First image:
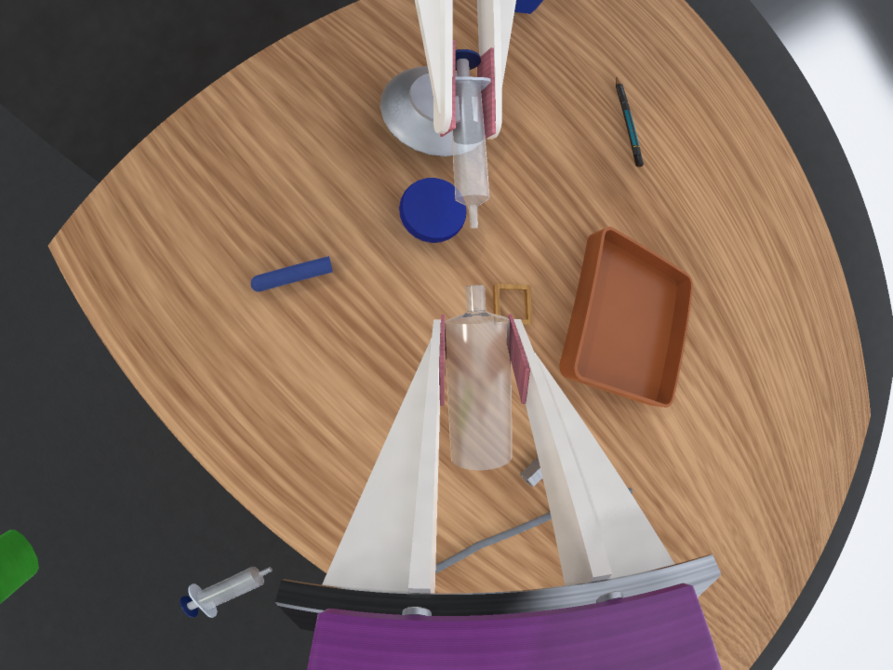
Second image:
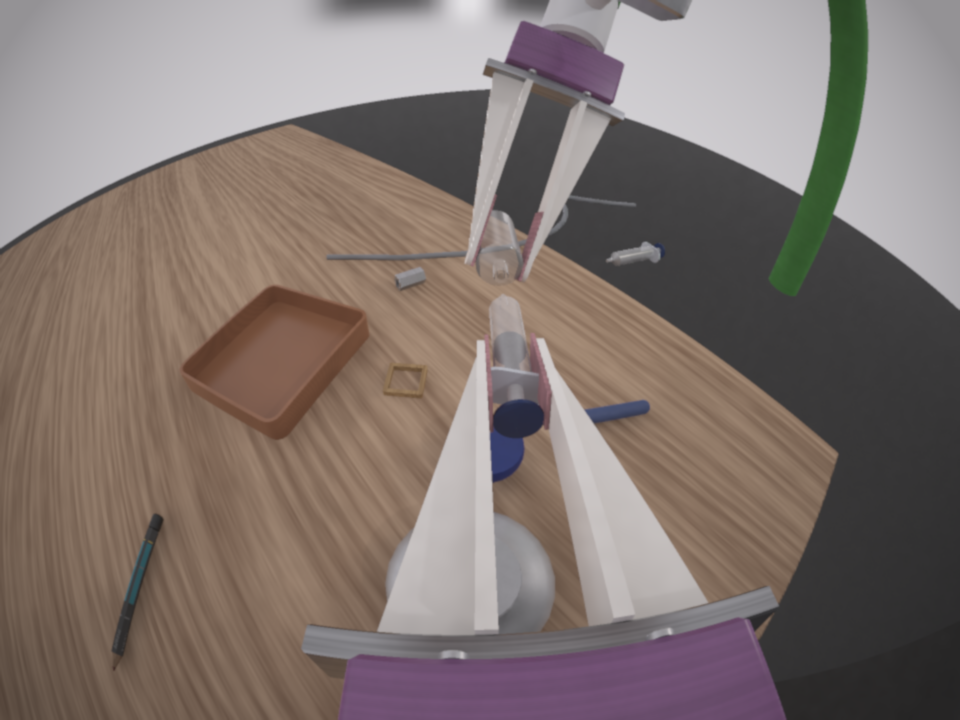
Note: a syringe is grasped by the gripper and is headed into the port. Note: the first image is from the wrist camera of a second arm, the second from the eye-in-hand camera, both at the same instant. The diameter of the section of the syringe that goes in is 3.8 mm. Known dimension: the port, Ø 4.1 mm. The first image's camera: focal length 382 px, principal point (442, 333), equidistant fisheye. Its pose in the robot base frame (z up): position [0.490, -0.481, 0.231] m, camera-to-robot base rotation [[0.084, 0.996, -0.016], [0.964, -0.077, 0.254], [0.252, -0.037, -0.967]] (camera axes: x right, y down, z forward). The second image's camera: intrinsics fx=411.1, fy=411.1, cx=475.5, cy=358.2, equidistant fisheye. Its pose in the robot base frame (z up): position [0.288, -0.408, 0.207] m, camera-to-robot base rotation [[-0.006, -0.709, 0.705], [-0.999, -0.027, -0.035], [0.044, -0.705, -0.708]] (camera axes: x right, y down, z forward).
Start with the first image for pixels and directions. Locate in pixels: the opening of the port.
(474, 285)
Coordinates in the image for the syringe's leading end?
(474, 228)
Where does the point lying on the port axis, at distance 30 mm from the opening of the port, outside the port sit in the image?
(470, 212)
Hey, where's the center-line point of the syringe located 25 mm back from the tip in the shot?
(470, 169)
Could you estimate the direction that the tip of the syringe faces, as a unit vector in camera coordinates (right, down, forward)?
[0.05, 0.99, 0.11]
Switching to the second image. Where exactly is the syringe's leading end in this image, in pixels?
(502, 296)
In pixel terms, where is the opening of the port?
(501, 276)
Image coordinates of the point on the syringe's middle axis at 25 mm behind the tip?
(506, 325)
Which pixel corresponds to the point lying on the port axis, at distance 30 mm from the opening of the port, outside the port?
(505, 305)
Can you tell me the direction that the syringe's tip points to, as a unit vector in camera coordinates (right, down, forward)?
[-0.01, -0.61, 0.79]
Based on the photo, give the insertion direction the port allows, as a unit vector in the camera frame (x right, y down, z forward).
[-0.01, -0.62, 0.78]
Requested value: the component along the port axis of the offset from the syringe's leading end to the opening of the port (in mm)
23.4
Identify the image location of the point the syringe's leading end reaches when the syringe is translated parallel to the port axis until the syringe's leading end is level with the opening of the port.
(499, 274)
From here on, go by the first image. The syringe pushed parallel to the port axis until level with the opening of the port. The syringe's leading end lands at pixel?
(477, 285)
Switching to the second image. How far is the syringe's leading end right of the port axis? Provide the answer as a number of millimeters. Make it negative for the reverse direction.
-0.6
